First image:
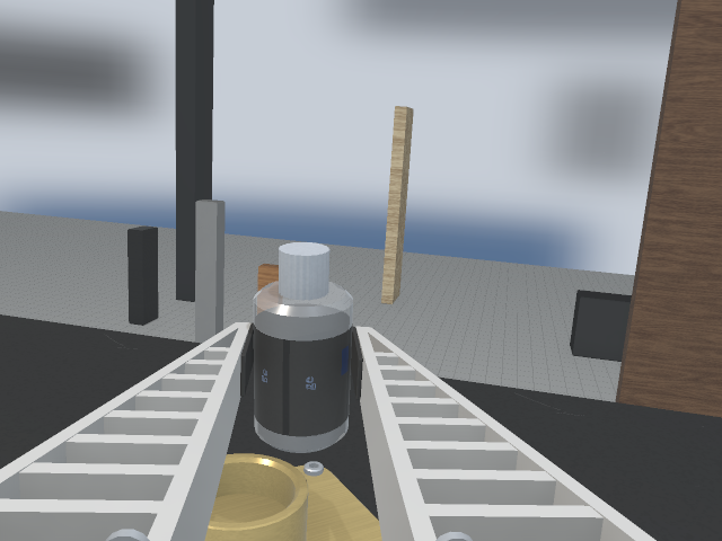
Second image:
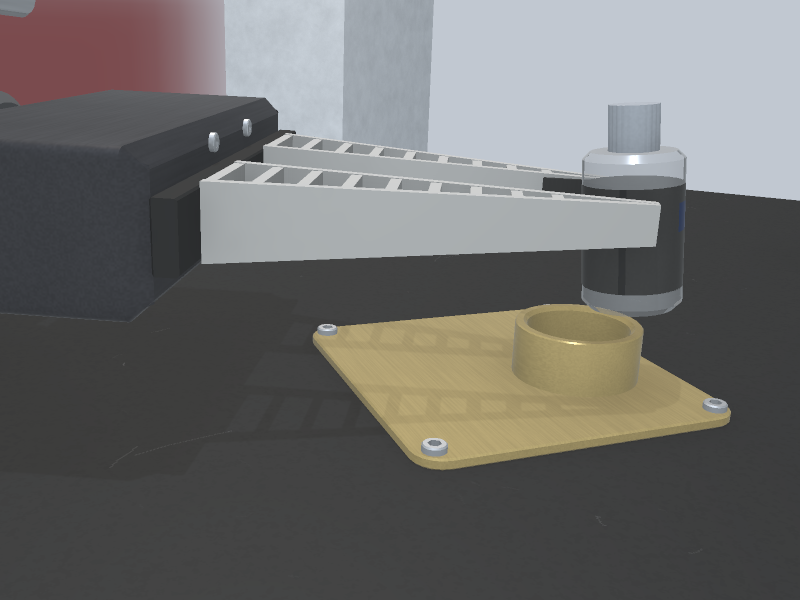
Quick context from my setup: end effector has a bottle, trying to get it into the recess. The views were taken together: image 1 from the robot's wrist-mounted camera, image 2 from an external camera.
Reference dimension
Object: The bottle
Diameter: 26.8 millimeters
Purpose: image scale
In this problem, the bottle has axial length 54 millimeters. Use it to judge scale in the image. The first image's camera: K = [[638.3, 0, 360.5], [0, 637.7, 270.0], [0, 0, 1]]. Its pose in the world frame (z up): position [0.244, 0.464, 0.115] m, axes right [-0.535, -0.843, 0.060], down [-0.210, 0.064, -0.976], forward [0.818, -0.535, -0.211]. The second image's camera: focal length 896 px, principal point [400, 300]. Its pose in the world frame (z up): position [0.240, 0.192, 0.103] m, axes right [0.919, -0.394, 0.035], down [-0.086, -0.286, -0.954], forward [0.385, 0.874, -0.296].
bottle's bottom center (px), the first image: [301, 430]
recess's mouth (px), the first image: [239, 486]
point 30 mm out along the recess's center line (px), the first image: [241, 383]
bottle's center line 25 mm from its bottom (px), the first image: [302, 351]
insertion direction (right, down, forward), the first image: [-0.06, 0.98, 0.21]
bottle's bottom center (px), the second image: [631, 305]
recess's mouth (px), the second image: [578, 322]
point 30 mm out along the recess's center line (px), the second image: [588, 224]
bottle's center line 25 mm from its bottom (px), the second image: [632, 215]
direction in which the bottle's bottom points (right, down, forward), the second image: [0.05, 0.96, 0.26]
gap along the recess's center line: 11.3 mm
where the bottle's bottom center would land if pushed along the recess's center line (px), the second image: [626, 343]
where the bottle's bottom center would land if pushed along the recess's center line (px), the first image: [300, 466]
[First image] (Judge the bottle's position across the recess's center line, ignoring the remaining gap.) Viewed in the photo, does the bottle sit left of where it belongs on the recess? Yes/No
No
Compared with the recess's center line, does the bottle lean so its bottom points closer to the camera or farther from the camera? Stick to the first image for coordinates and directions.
farther
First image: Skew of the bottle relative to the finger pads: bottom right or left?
right
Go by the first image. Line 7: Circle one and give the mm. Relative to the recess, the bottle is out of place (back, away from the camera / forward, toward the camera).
Back, away from the camera, 10.8 mm
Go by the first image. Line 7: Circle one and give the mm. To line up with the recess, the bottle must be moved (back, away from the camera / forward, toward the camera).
Forward, toward the camera, 10.8 mm
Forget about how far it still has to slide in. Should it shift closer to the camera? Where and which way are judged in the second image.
No
